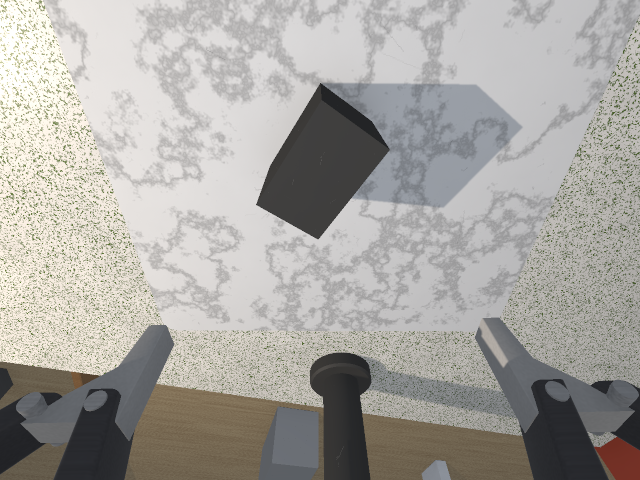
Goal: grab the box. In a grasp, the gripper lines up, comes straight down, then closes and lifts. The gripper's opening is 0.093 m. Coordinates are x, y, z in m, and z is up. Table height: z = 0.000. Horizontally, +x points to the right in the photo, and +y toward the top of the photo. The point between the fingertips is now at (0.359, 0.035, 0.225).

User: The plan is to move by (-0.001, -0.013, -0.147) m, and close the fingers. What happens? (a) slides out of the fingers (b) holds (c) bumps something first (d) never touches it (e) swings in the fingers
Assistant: b

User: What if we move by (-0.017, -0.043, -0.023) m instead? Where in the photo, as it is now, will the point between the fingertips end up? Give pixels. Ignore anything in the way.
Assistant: (282, 357)

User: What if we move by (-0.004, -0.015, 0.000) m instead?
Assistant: (312, 362)

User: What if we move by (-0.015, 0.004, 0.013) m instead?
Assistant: (265, 361)

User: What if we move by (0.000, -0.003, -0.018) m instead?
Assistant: (322, 298)

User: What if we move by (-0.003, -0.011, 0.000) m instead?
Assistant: (314, 355)

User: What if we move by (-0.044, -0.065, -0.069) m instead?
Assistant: (247, 314)
